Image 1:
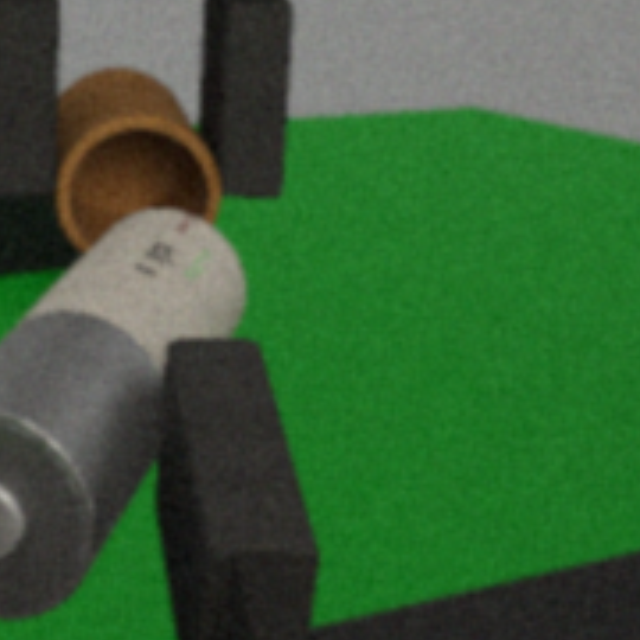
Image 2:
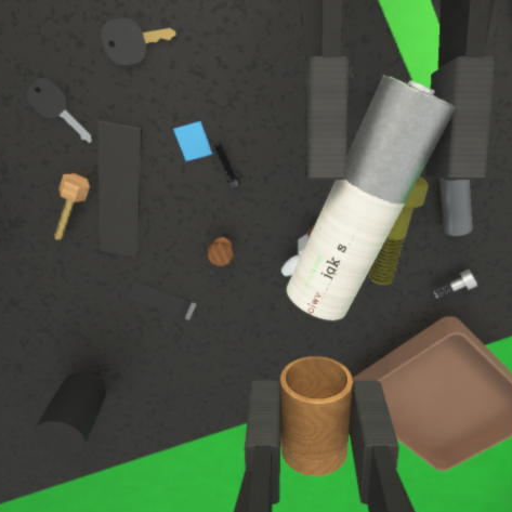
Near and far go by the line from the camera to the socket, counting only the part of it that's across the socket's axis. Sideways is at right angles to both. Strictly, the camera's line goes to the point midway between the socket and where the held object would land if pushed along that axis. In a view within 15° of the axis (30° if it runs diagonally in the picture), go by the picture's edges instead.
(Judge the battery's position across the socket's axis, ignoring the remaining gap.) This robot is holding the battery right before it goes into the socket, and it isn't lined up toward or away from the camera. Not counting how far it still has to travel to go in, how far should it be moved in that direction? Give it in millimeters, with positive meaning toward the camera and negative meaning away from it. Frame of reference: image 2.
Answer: +3.1 mm
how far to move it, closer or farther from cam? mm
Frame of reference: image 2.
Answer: closer, 3.1 mm
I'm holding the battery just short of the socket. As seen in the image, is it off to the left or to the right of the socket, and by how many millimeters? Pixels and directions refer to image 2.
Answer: To the left, 0.9 mm
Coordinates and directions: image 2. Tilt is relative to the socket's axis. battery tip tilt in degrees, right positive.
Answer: -22
